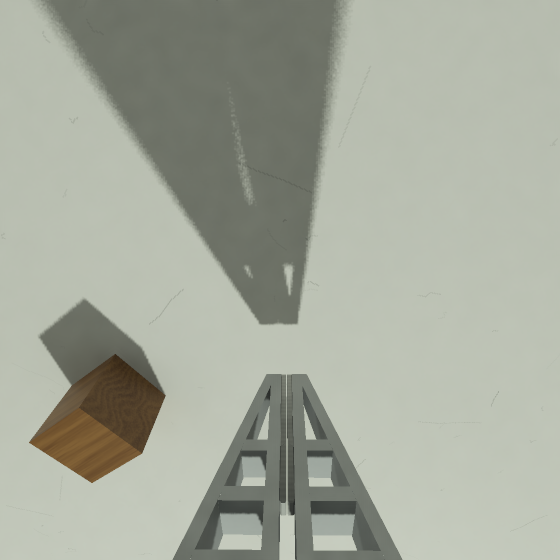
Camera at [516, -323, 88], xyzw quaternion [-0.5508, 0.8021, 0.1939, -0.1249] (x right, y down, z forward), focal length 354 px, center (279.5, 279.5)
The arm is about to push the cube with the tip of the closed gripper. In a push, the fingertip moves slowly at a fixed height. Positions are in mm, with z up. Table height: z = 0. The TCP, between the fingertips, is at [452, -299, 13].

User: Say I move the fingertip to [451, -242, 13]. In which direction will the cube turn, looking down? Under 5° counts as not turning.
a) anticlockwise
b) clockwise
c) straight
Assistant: b

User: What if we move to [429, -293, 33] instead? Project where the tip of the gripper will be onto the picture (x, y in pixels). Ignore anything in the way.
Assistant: [298, 504]
